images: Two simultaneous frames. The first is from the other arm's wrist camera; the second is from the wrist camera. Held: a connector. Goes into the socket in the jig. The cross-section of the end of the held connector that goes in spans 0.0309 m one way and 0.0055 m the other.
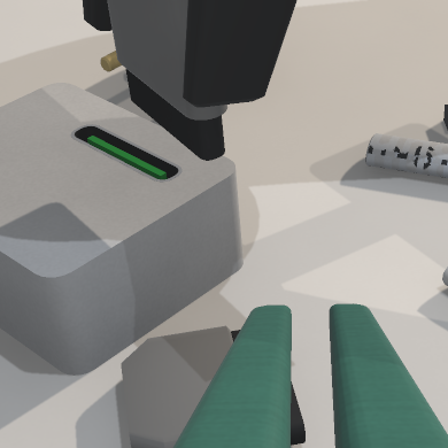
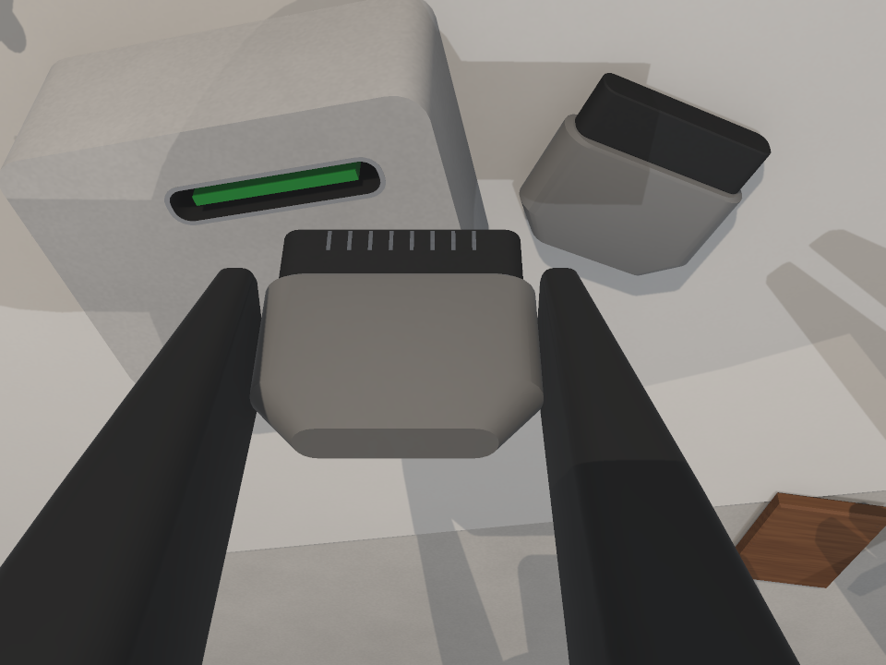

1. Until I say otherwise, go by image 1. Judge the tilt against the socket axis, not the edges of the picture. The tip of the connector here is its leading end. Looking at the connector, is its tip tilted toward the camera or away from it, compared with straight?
away
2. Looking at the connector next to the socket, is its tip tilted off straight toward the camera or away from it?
Its tip is tilted off away from the camera.
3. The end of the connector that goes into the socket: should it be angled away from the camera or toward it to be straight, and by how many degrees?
Toward the camera, 2°
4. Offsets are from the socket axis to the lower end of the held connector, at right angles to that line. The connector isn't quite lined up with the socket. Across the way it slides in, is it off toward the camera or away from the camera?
toward
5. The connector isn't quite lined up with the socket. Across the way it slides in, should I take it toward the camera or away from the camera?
away
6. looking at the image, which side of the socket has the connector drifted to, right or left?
right
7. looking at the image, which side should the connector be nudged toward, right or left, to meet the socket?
left
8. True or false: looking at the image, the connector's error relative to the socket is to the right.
True
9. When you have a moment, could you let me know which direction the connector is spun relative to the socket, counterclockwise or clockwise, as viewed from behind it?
Clockwise
